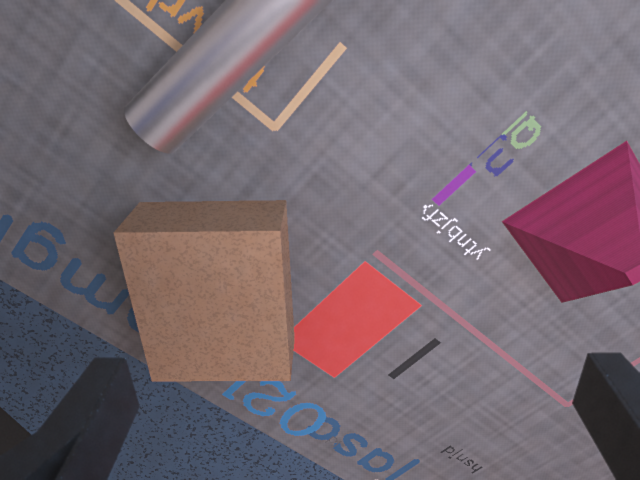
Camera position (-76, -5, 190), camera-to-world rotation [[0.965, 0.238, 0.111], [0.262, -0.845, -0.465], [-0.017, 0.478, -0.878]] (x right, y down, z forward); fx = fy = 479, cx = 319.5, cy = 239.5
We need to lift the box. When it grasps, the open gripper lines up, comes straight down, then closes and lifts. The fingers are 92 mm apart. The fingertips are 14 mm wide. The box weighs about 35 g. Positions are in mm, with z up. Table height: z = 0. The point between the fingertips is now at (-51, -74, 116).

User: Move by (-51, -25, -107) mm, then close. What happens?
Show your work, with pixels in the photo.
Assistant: Open fingertips: (96, 211) and (316, 207)
Their height above the table: 10 mm
Way in: clear.
The fingers overlap it by 19 mm from their tips.
Width at the pads: 63 mm
Once gripped, the pads press on it head-on.
Weight: about 35 g
Center of mass: (216, 293), 37 mm horizontally from the middle of where it's gripped
The pads can hold that.
Answer: It's held firmly, and lifts cleanly.
